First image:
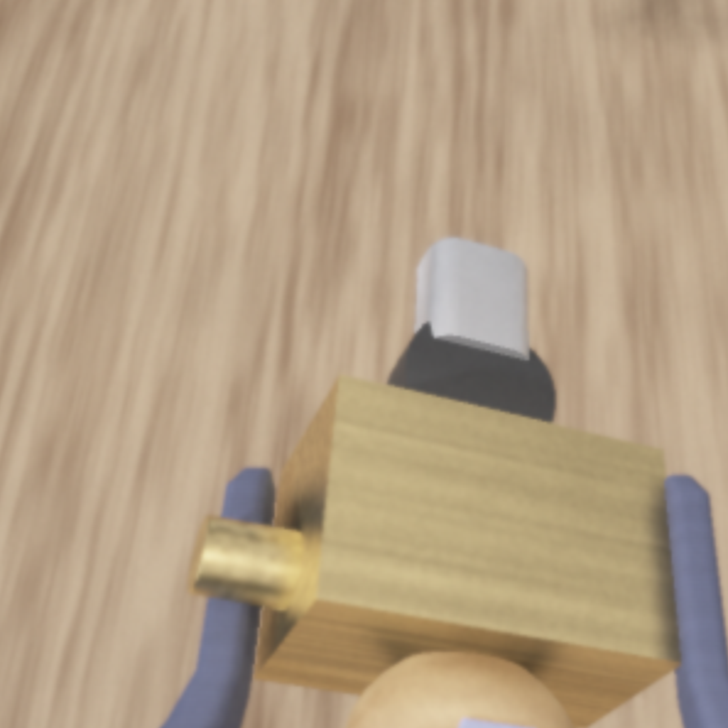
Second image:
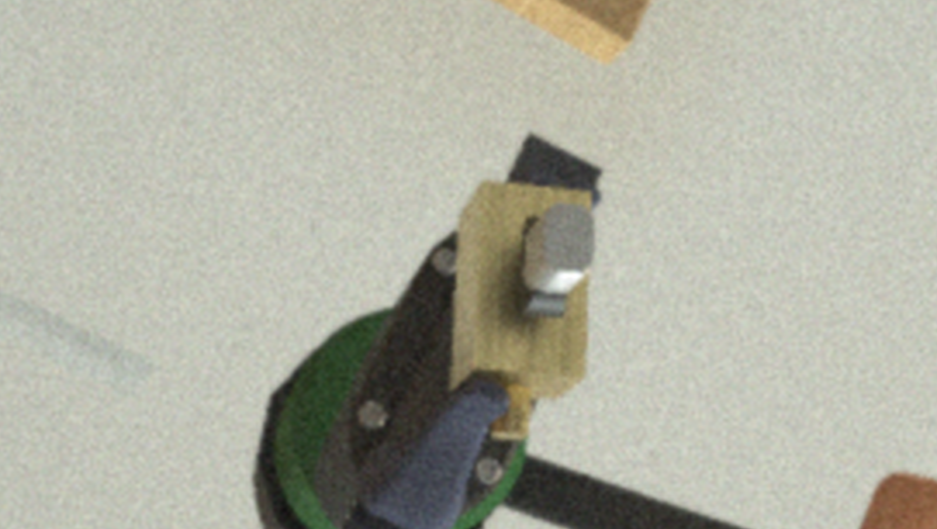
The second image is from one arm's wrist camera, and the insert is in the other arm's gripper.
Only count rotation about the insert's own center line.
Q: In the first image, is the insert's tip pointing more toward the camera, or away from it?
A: away

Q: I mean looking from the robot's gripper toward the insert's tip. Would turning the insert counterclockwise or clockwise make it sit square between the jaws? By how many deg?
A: 22° counterclockwise

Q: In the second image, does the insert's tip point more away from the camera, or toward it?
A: toward
